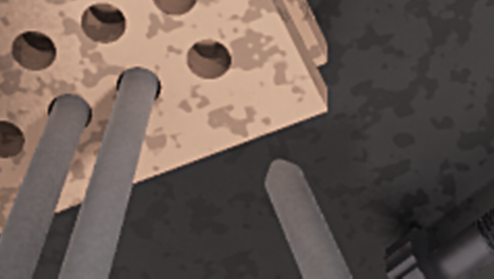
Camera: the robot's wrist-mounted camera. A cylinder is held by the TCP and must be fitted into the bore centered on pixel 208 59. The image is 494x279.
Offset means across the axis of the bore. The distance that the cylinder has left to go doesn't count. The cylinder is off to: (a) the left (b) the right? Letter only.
b

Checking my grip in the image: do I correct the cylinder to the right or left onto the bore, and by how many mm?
Left, 10 mm

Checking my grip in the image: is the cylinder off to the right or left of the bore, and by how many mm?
Right, 10 mm

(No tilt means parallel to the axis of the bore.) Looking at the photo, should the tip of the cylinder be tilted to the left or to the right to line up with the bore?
To the right.

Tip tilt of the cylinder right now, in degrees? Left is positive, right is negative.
+17°

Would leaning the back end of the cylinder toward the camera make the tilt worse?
Yes

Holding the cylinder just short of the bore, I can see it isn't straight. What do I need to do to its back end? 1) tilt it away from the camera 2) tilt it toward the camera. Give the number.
1

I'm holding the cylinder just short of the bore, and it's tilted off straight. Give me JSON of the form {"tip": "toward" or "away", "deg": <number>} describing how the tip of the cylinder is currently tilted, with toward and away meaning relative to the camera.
{"tip": "away", "deg": 3}

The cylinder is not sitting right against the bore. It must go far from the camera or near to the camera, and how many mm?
Near to the camera, by 9 mm.

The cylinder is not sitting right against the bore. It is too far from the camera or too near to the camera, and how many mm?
Too far from the camera, by 9 mm.

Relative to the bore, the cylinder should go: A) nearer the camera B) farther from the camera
A
